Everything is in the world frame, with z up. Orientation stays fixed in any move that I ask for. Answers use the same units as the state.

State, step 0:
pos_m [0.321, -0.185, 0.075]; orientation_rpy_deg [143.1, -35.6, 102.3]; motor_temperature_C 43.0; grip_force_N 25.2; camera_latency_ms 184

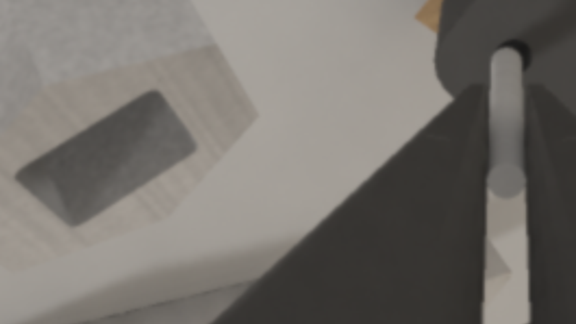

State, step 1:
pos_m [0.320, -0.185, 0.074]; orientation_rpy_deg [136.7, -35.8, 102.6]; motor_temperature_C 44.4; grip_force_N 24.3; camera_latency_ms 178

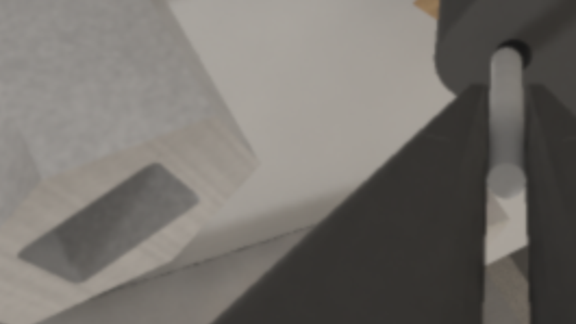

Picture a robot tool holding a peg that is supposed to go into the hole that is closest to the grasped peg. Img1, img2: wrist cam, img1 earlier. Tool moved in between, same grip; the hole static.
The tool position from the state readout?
[0.320, -0.185, 0.074]

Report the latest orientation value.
[136.7, -35.8, 102.6]
